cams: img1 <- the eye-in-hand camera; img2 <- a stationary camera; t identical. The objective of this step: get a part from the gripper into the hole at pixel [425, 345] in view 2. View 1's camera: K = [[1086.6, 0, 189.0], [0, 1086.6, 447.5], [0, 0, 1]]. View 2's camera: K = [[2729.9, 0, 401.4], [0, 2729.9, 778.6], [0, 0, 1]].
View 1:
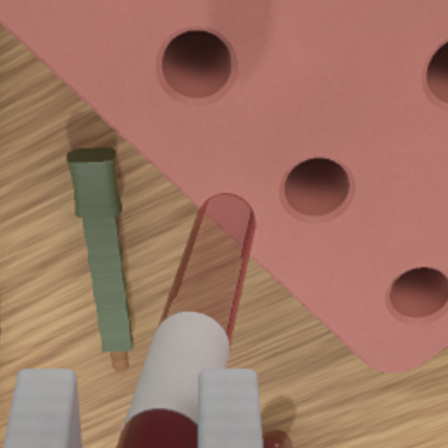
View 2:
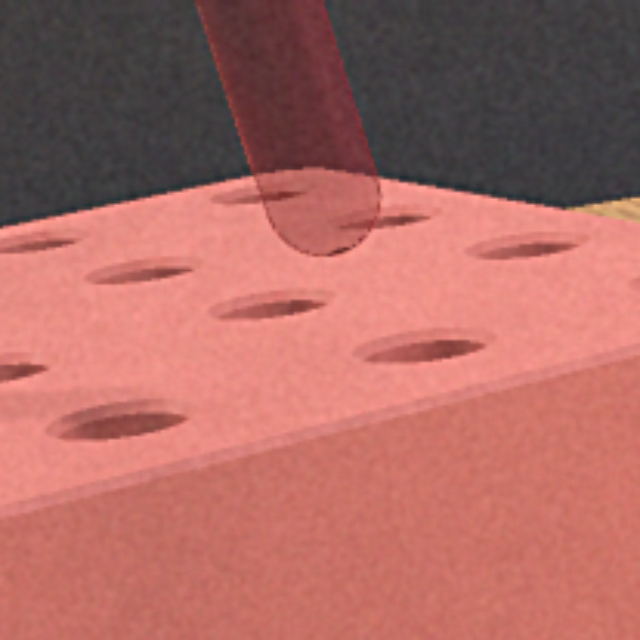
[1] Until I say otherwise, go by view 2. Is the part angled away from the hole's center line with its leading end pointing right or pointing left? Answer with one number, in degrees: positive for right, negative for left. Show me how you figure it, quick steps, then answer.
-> Leading end at (340, 251)
20 mm back along its center line: (266, 24)
If it were straight, that would be at (310, 12)
The difference has a component of 44.5 px left
At about 12.05 px/mm, that's 44.5 / 12.05 = 3.7 mm
Its back end leans asin(3.7 / 20) = 11° that way, so its leading end points right
Answer: 11
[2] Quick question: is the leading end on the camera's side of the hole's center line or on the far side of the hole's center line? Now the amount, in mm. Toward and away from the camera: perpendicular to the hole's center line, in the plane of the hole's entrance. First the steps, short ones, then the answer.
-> View 2: leading end at (340, 251), hole at (425, 345)
View 1: leading end at (228, 213), hole at (317, 190)
Let g be the gap along the axis, d the offset away from view 2's camera, and s the offset to the right in view 2
s ≈ -6.5 mm
In view 2 it looks 8.7 mm out along the axis: 0.98 g + 0.22 d = 8.7
In view 1 it looks -15.2 mm across the axis (right is positive): 1.0 d + 0.08 s = -15.2
Solving: g = 12.2 mm, d = -14.7 mm
Answer: 14.7 mm to the camera's side
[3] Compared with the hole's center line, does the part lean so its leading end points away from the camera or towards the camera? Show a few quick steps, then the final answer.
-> If it were straight, the part would be seen about 79° from end-on
It's seen about 76° from end-on
Its back end leans 79 - 76 = 3° towards the camera, so its leading end points away from the camera
Answer: Away
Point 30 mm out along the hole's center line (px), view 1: (329, 284)
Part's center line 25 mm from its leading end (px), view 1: (211, 273)
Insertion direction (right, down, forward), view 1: [0.02, -0.67, 0.74]
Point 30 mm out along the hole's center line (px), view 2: (386, 12)
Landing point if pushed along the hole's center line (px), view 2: (357, 390)
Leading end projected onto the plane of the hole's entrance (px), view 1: (228, 177)
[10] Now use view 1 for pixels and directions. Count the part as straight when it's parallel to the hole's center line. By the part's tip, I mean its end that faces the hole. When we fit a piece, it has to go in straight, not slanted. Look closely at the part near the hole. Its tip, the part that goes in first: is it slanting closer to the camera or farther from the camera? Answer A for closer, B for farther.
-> B
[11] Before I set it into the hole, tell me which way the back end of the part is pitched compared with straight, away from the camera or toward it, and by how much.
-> Toward the camera by 10°
